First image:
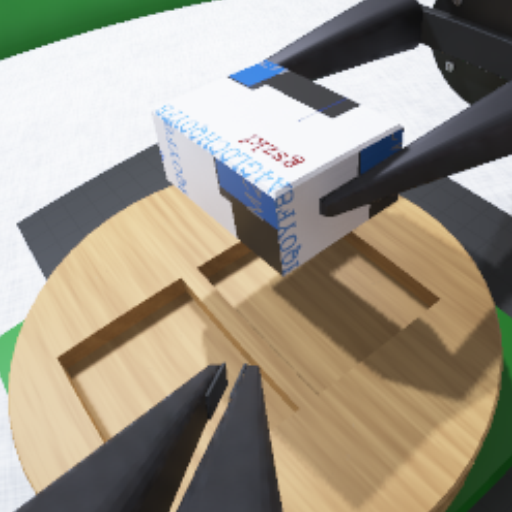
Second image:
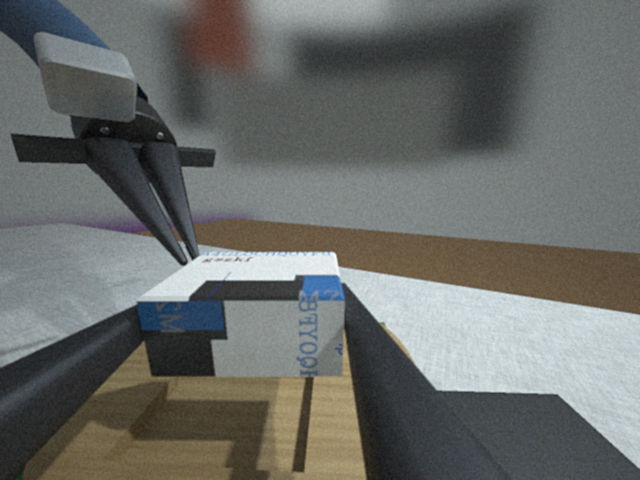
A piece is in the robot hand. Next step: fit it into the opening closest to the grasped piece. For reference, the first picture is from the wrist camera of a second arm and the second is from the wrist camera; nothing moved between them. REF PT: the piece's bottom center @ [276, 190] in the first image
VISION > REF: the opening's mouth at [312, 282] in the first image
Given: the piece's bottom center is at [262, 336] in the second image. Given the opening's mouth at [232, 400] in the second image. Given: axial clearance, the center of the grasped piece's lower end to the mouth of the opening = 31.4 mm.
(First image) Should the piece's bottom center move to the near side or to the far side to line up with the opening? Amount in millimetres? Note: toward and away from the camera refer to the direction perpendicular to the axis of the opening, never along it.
Near side, 12.3 mm
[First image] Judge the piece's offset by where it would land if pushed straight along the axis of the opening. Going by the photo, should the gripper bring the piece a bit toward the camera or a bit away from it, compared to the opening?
A bit toward the camera, 12.3 mm.
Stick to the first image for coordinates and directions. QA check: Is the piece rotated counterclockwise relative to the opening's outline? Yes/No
Yes
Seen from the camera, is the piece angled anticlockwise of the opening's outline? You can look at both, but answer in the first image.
Yes
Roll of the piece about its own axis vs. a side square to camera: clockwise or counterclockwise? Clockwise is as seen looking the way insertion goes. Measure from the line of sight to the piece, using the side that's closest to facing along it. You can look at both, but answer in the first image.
Counterclockwise
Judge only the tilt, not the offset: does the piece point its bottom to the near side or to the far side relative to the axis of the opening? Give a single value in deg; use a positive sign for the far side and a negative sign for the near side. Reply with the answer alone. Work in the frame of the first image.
-1
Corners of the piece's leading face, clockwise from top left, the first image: [172, 181], [272, 130], [392, 203], [284, 275]
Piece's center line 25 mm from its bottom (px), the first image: [270, 121]
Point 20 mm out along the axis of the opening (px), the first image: [308, 240]
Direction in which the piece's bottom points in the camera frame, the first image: [-0.01, 0.67, 0.74]
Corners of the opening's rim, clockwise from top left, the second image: [188, 357], [315, 362], [304, 472], [102, 459]
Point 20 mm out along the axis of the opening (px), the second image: [229, 359]
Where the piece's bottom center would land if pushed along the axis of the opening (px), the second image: [265, 403]
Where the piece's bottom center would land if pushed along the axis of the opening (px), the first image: [287, 259]
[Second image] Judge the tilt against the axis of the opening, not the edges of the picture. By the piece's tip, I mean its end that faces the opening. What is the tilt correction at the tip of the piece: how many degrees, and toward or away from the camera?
2° toward the camera
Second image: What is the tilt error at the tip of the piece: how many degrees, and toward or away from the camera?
2° away from the camera
